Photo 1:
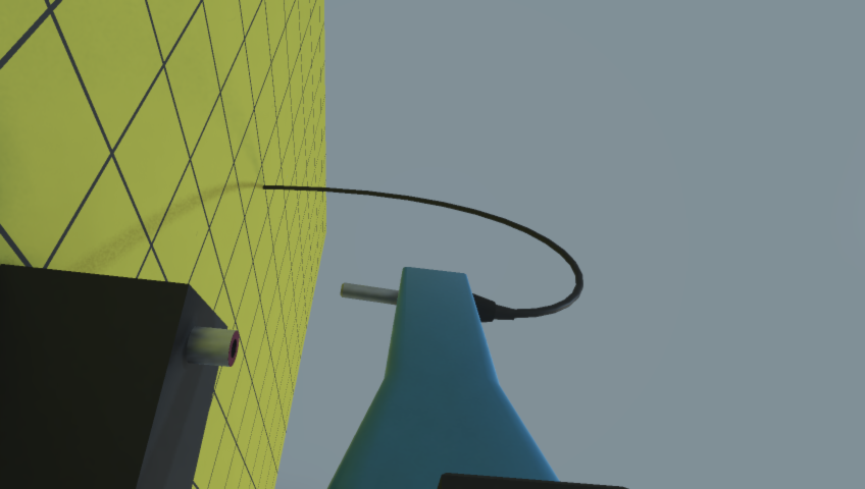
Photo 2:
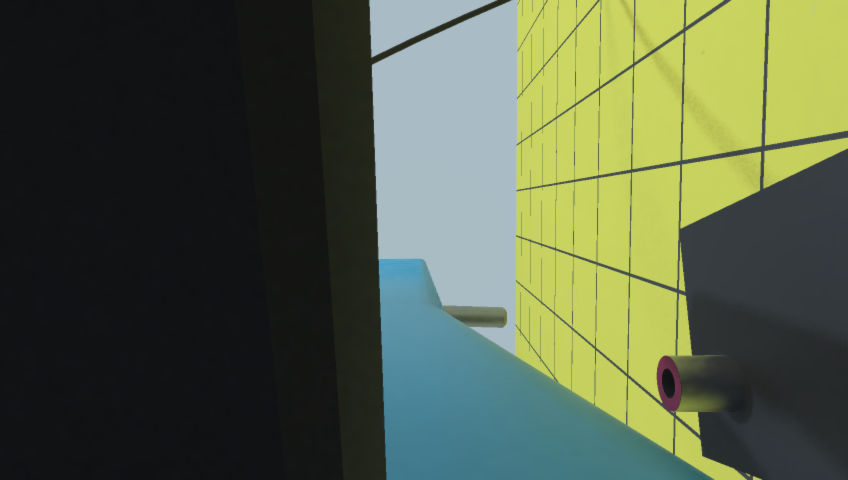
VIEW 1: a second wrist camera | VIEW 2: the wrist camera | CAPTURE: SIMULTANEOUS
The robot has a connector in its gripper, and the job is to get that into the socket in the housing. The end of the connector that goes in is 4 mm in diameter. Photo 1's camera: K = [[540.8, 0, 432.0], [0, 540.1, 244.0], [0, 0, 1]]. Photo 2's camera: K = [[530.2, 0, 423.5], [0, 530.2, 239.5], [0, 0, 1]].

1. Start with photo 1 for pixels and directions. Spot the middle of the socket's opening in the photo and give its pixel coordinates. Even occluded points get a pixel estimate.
x=233, y=348
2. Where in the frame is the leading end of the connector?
x=340, y=289
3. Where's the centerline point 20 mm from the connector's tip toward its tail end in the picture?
x=414, y=300
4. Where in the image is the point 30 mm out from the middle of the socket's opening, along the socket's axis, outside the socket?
x=364, y=361
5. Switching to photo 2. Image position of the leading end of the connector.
x=505, y=317
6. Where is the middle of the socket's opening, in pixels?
x=668, y=383
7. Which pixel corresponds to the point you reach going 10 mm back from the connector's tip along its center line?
x=454, y=316
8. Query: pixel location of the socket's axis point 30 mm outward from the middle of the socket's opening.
x=472, y=383
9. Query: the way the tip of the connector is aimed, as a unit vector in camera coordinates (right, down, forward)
[1.00, 0.03, 0.01]
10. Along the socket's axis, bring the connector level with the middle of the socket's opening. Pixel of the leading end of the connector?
x=616, y=317
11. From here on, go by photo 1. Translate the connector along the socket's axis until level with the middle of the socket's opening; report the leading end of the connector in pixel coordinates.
x=258, y=280
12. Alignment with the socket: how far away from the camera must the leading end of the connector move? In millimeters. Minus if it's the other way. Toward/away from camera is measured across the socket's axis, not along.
-16
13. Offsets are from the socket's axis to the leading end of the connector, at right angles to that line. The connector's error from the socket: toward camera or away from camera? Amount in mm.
Away from camera, 16 mm.
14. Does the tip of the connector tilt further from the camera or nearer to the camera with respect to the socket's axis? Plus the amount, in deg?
1° nearer
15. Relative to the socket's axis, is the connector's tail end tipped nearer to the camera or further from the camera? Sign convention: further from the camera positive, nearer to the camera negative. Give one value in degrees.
1
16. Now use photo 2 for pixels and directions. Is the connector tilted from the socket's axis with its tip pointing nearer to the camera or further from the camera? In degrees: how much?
2° further
